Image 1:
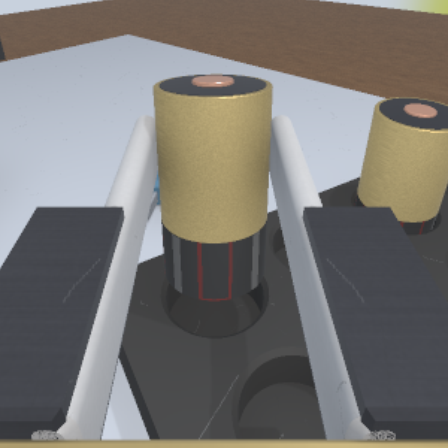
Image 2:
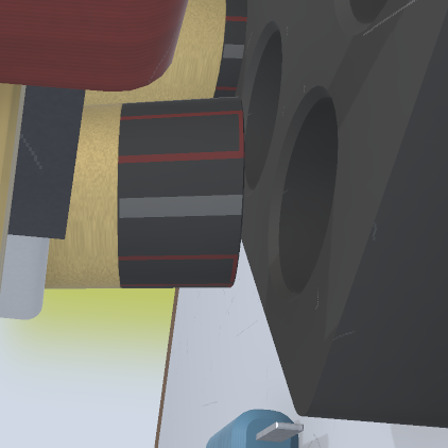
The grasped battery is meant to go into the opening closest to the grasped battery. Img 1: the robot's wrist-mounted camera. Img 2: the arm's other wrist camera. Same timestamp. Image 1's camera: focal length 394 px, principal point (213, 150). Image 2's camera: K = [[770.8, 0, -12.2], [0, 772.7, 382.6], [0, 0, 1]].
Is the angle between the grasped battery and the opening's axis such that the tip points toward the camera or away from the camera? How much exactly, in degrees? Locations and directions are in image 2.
toward, 7°
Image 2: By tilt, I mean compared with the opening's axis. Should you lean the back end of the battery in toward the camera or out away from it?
toward
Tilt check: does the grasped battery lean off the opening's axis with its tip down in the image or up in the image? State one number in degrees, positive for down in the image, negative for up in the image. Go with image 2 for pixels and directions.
-5
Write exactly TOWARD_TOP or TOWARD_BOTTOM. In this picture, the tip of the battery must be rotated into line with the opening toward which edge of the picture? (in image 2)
TOWARD_BOTTOM
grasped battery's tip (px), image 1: (214, 266)
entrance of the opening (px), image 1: (214, 289)
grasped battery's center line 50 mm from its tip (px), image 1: (213, 121)
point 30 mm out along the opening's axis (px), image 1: (214, 221)
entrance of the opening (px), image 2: (298, 197)
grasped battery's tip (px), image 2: (236, 194)
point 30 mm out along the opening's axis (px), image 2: (128, 187)
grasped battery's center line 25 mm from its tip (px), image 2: (95, 199)
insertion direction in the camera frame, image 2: [0.99, 0.08, -0.08]
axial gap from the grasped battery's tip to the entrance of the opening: 10.8 mm
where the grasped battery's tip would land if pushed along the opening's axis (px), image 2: (298, 198)
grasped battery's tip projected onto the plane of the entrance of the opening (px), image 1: (214, 289)
